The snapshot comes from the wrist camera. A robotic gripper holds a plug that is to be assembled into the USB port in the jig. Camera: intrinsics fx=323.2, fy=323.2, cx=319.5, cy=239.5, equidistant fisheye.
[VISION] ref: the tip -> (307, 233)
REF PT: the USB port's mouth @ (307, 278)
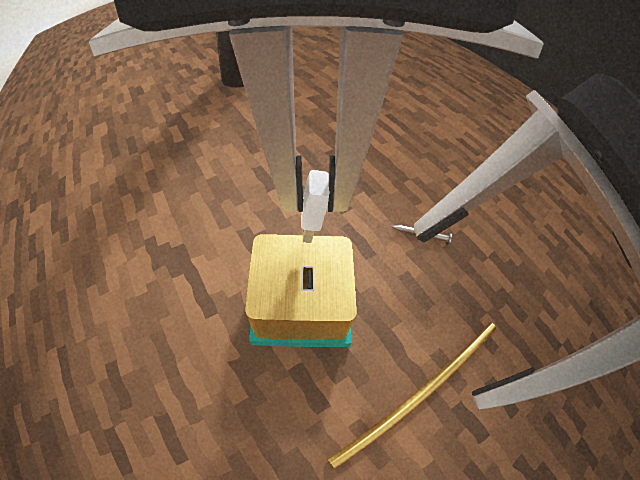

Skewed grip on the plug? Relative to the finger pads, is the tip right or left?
left

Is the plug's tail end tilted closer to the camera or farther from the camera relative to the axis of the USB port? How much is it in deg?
farther, 1.6°

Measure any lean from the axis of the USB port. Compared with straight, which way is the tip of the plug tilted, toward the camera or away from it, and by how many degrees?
Toward the camera, 1.6°

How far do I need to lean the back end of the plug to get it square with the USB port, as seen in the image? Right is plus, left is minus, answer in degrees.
-6.7°

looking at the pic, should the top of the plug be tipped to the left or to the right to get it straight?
left

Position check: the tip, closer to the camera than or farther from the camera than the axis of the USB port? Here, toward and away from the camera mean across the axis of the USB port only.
farther

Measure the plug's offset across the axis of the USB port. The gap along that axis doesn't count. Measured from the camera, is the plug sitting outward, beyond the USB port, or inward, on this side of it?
Outward
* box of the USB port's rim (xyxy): [302, 267, 312, 289]
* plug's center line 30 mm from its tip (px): (317, 189)
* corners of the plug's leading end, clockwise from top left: (302, 222), (311, 223), (311, 243), (302, 242)
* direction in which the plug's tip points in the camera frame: [-0.18, 0.58, 0.79]
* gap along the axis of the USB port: 13.0 mm
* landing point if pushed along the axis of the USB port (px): (306, 247)
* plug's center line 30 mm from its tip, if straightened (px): (309, 189)
